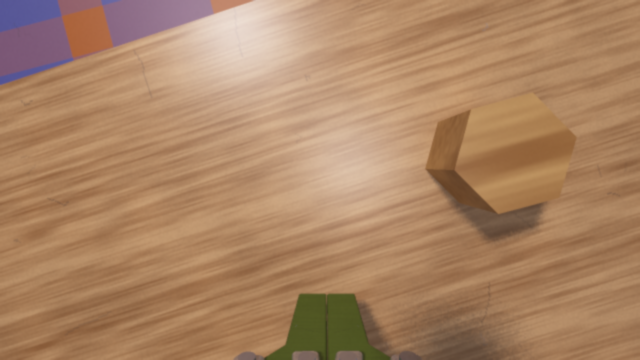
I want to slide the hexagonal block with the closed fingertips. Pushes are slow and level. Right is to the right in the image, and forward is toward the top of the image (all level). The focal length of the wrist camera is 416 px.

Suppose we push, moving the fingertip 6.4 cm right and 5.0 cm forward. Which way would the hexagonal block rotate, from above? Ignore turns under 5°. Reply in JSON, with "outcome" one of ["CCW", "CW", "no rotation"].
{"outcome": "CCW"}

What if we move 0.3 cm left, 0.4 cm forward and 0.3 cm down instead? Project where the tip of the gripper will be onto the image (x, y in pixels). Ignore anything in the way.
(319, 306)
